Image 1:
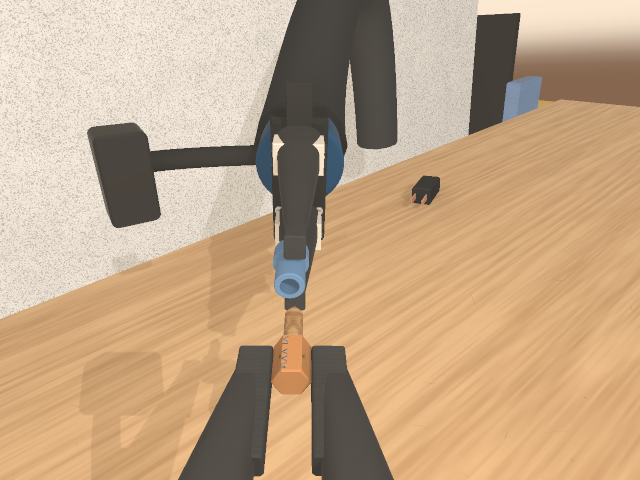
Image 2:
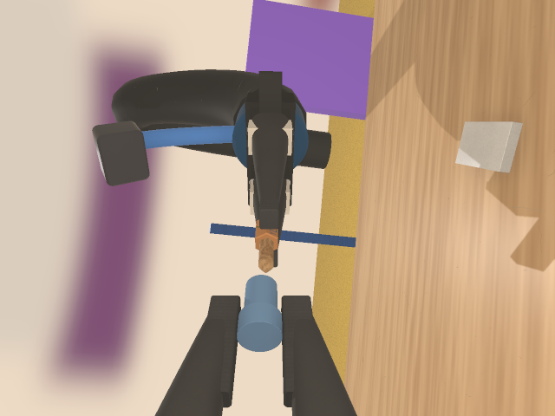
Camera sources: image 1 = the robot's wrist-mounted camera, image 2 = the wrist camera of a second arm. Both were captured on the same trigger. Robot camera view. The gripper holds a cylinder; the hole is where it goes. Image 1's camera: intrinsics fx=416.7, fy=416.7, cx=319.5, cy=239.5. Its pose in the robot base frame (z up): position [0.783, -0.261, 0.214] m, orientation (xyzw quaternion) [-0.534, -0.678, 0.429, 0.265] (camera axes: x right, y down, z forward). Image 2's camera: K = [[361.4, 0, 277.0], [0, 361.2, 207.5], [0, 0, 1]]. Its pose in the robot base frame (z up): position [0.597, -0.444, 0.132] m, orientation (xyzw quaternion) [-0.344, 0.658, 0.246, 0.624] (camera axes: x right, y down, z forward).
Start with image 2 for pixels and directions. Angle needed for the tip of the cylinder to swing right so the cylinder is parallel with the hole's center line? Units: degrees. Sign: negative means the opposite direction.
0
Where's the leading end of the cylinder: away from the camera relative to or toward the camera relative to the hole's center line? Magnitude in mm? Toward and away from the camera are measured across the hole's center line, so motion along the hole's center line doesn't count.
Away, 2.1 mm
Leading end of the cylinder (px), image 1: (294, 307)
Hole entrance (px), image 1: (289, 286)
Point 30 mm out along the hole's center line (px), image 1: (286, 343)
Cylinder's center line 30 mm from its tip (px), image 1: (291, 372)
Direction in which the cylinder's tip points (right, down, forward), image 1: [-0.03, -0.51, 0.86]
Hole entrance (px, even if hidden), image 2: (261, 285)
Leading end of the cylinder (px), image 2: (265, 271)
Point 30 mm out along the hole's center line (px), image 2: (263, 239)
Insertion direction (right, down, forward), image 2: [0.01, 0.52, -0.86]
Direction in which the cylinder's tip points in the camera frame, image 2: [0.01, 0.52, -0.86]
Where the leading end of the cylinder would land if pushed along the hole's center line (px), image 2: (265, 290)
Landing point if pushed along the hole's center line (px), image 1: (295, 289)
